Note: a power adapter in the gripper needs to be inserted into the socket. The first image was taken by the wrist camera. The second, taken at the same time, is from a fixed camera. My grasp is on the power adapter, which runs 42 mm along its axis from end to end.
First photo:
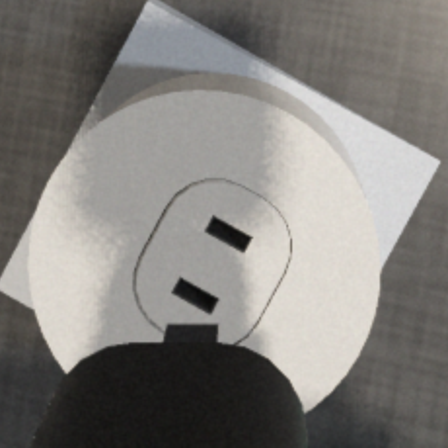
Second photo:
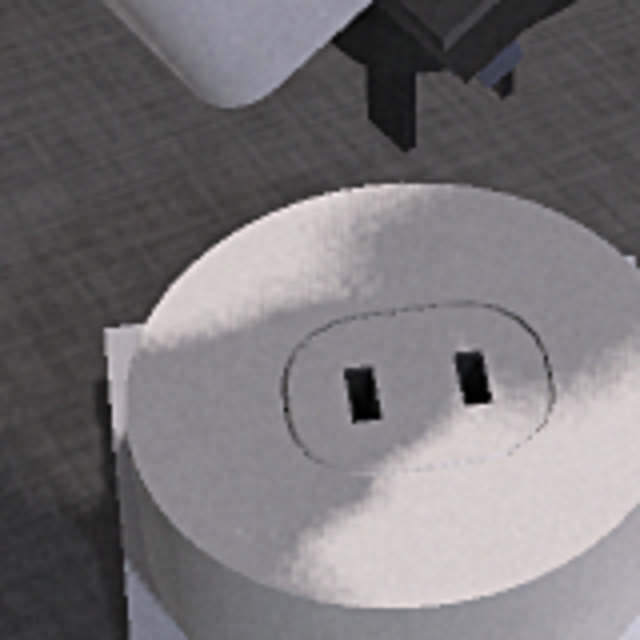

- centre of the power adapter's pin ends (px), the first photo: (193, 380)
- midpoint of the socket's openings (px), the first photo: (211, 265)
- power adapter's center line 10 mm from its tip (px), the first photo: (185, 430)
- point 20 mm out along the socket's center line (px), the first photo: (198, 316)
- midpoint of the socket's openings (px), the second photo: (418, 385)
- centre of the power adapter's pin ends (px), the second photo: (441, 108)
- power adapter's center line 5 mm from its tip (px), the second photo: (441, 73)
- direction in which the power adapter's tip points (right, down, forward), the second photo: [-0.06, 0.72, 0.69]
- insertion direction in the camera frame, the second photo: [-0.04, 0.75, 0.67]
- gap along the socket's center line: 43.5 mm
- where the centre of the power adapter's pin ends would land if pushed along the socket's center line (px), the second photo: (451, 383)
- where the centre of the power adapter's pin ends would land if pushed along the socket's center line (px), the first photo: (223, 248)

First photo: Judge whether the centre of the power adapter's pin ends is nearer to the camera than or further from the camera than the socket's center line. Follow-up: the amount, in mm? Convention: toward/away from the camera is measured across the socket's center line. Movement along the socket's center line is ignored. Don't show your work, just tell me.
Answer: nearer, 3.5 mm

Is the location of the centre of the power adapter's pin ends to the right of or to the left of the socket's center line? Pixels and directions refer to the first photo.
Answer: right

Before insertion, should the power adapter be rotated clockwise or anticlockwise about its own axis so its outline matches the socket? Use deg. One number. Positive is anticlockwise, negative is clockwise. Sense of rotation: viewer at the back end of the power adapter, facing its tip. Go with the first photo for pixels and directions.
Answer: -28.3

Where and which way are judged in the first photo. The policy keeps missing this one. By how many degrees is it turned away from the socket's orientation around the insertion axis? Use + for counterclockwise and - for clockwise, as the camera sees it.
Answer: 28.3°
